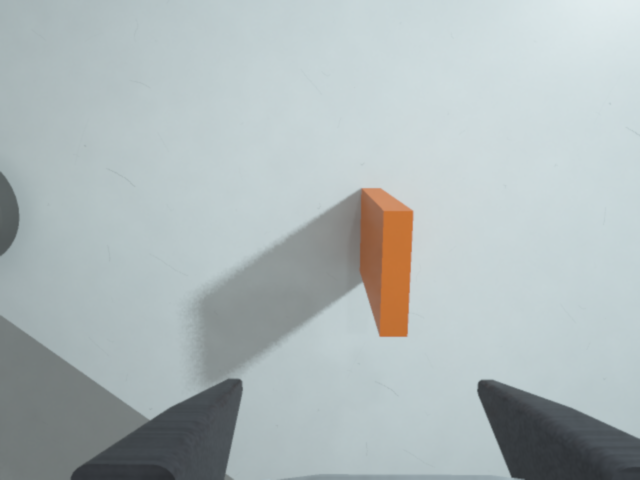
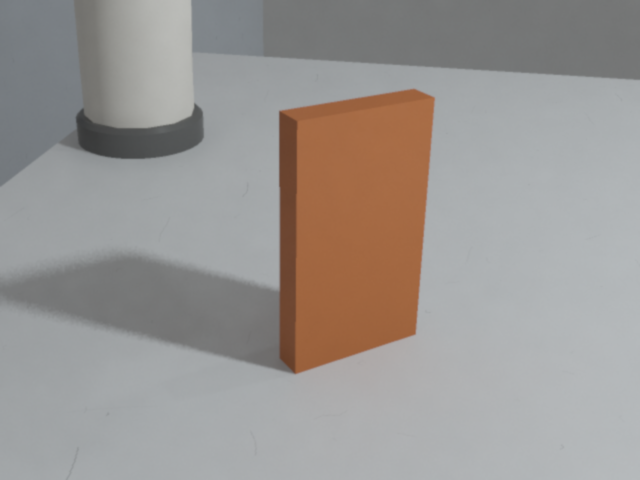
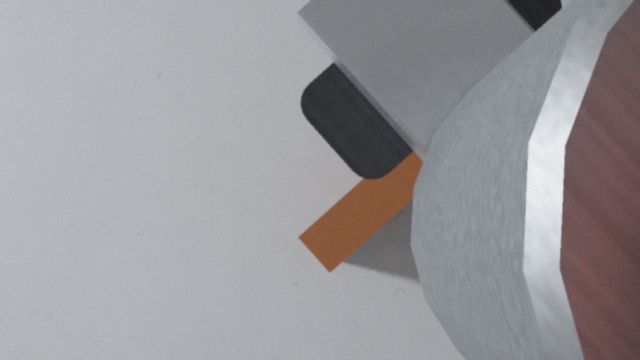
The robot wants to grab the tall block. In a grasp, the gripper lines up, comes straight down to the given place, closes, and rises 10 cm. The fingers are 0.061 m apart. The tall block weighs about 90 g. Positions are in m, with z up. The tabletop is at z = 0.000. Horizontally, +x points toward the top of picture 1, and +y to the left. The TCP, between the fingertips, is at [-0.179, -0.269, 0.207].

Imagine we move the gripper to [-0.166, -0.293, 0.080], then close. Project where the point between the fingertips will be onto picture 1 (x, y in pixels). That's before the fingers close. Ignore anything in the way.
[382, 237]

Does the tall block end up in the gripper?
Yes

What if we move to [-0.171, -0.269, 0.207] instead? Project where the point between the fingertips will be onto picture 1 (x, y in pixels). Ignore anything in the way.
[360, 360]

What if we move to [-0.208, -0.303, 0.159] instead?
[436, 385]

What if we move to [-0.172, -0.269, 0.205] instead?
[359, 357]
